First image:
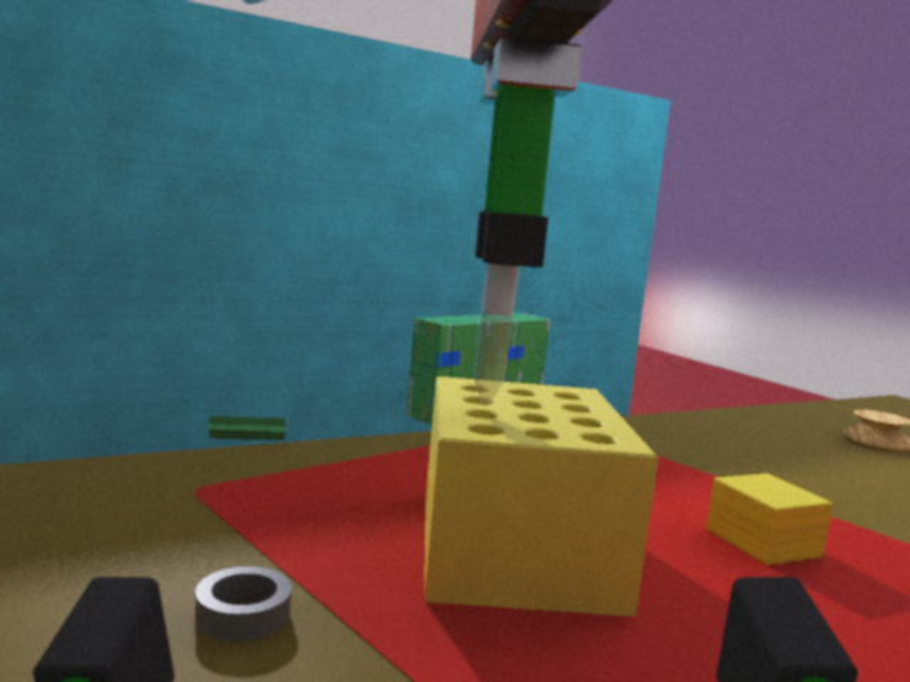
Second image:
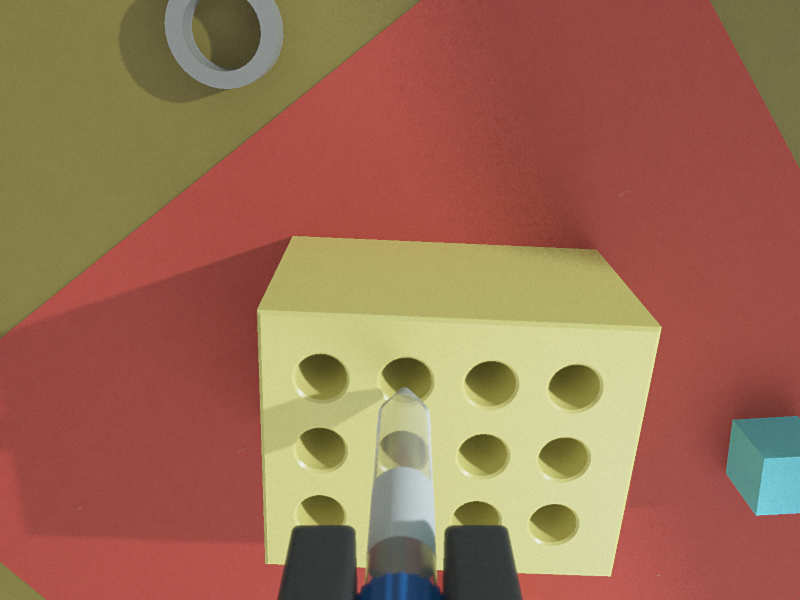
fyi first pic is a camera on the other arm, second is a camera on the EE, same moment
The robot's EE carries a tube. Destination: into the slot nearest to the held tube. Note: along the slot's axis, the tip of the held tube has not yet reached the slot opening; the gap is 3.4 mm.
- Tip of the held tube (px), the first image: (485, 405)
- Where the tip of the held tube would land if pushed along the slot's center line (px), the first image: (484, 414)
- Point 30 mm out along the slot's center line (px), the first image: (489, 336)
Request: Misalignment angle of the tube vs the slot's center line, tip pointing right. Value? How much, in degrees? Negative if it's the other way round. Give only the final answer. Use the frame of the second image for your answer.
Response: +1
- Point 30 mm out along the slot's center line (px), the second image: (406, 454)
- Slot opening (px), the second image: (405, 381)
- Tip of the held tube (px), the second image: (404, 392)
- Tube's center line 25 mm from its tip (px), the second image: (403, 457)
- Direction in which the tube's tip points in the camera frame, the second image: [0.01, -0.40, 0.92]
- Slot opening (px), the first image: (481, 413)
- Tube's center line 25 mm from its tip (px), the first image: (493, 341)
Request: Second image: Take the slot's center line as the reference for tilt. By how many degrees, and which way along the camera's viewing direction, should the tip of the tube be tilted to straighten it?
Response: 2° away from the camera
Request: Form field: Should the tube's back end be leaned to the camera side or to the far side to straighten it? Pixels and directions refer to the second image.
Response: The back end should be leaned 2° to the camera side.
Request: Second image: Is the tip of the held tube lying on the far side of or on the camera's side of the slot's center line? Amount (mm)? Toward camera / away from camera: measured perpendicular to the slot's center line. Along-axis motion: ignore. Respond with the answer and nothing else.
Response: 1.0 mm to the far side
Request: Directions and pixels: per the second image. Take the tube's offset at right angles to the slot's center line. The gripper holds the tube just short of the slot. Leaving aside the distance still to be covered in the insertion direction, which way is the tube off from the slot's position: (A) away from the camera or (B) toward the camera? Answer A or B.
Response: A
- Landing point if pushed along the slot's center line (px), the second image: (404, 385)
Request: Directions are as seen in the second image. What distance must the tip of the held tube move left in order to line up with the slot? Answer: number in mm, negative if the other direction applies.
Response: -0.4
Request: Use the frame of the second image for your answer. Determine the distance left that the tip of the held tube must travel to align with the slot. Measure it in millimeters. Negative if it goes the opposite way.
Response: -0.4
